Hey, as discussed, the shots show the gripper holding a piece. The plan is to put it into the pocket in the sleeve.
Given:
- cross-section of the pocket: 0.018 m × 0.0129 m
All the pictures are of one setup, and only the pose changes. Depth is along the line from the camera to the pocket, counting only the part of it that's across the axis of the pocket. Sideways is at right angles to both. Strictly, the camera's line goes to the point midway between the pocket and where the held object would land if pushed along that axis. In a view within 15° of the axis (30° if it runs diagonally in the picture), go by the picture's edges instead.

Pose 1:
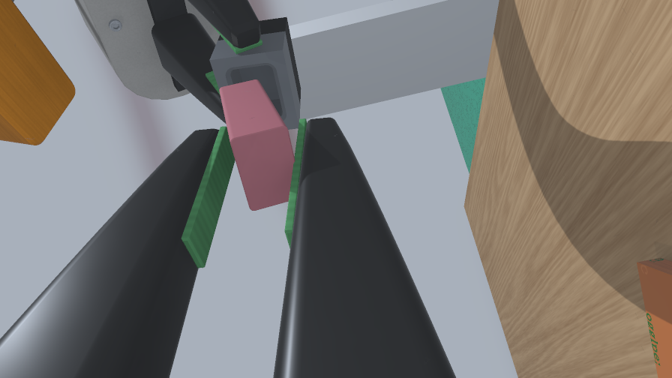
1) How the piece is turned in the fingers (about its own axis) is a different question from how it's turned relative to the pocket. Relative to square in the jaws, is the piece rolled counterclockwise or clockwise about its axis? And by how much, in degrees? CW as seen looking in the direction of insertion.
counterclockwise, 3°

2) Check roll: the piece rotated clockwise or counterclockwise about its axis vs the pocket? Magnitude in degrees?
0°

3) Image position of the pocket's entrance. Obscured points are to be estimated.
(257, 96)

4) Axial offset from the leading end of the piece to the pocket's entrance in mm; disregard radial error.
10.0 mm

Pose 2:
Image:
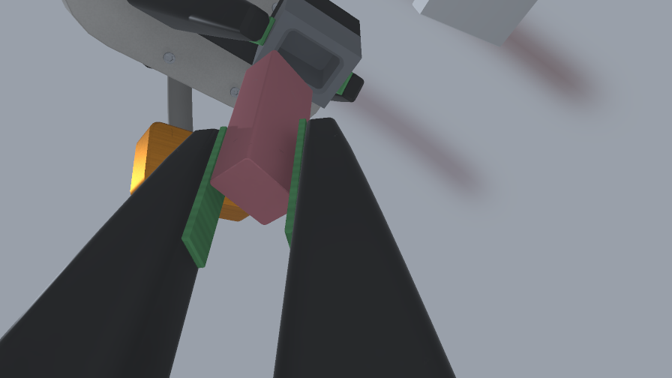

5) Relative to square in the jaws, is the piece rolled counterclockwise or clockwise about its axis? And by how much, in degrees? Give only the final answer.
counterclockwise, 30°

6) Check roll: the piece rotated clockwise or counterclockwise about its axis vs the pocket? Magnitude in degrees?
clockwise, 20°

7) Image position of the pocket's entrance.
(306, 63)

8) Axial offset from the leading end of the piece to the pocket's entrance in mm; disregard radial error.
13.8 mm

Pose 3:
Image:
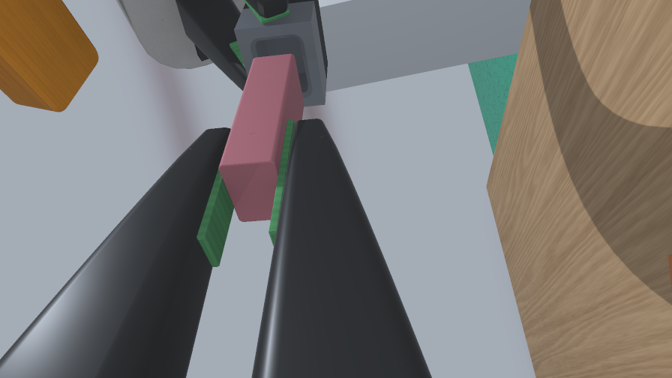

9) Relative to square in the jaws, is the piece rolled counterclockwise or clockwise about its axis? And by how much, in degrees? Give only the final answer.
0°

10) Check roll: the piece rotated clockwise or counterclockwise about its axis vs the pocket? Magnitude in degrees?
0°

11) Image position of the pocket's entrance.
(282, 69)

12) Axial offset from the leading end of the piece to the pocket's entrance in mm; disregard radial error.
7.5 mm

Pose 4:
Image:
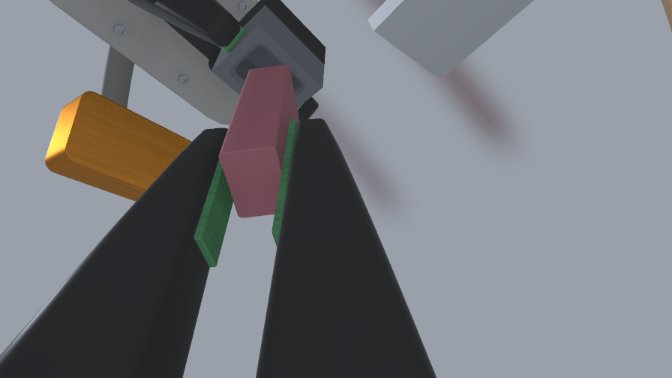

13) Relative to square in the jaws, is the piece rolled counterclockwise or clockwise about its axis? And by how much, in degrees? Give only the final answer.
0°

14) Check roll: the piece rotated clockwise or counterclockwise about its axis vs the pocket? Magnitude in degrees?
clockwise, 35°

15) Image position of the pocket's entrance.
(267, 79)

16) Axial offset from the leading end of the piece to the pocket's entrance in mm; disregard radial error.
11.8 mm

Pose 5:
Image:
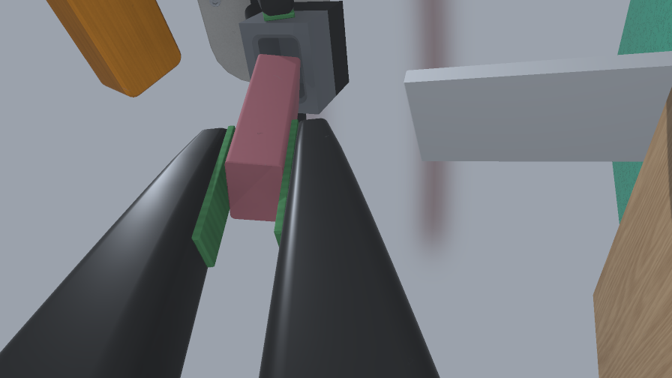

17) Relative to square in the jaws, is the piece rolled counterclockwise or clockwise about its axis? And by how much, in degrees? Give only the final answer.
clockwise, 12°

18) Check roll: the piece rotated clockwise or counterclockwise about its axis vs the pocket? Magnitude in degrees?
clockwise, 12°

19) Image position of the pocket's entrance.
(279, 70)

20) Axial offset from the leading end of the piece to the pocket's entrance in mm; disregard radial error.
6.4 mm
